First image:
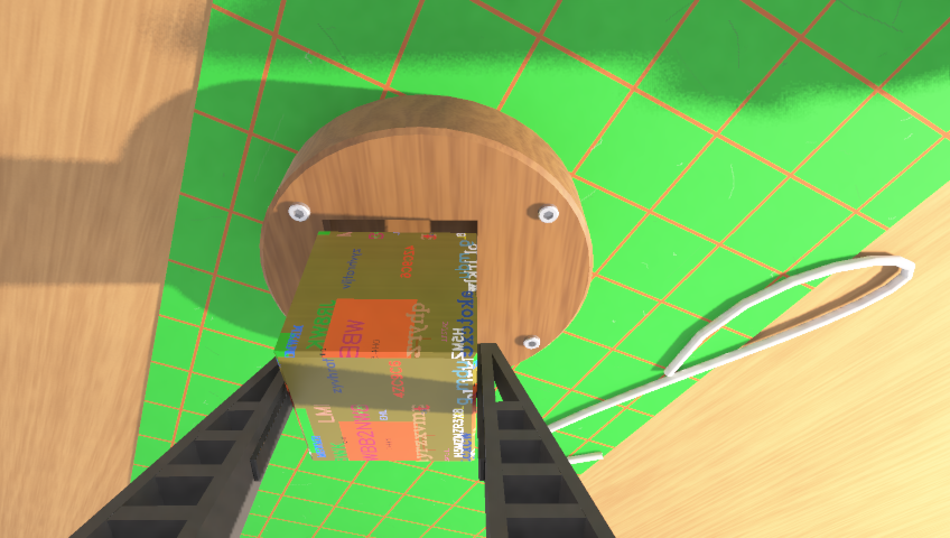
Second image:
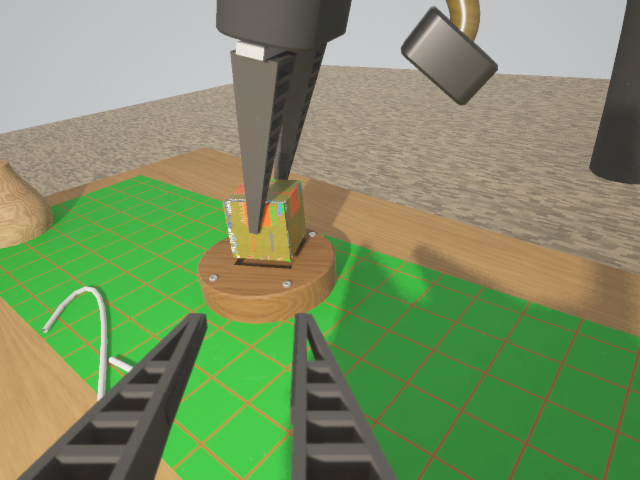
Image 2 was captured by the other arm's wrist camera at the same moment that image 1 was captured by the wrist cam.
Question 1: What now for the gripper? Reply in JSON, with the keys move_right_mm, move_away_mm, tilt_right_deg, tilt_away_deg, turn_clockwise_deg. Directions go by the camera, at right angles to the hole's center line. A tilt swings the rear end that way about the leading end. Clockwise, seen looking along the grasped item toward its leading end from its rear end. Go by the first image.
{"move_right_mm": 0.1, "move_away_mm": 0.4, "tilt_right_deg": 0, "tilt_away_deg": 0, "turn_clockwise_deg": 0}
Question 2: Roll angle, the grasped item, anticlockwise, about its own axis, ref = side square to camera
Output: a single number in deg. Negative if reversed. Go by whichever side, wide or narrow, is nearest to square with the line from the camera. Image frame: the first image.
+10
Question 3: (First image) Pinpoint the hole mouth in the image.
(405, 278)
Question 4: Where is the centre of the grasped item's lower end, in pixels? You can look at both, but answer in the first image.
(403, 288)
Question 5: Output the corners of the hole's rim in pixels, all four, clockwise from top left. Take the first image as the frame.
(321, 219), (477, 220), (475, 327), (344, 326)
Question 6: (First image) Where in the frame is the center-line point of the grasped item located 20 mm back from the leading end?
(396, 336)
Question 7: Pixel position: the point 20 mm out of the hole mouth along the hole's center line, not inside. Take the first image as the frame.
(399, 324)
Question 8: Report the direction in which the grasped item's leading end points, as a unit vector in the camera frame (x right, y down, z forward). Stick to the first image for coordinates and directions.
[0.00, -0.65, 0.76]
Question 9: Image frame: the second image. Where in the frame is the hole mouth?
(271, 251)
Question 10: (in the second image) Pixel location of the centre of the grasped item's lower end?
(271, 245)
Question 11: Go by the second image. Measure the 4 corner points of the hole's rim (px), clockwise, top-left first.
(254, 235), (306, 238), (291, 268), (233, 264)
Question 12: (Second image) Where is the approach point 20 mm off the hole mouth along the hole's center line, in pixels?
(268, 228)
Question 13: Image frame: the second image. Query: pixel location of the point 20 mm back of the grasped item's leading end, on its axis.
(267, 222)
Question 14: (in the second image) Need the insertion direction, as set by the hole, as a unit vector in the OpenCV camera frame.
[0.08, 0.86, 0.51]
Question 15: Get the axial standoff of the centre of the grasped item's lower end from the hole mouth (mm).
5.1
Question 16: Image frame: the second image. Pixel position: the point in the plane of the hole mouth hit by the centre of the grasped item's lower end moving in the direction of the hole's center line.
(272, 251)
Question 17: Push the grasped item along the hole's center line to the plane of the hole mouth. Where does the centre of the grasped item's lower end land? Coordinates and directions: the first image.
(405, 277)
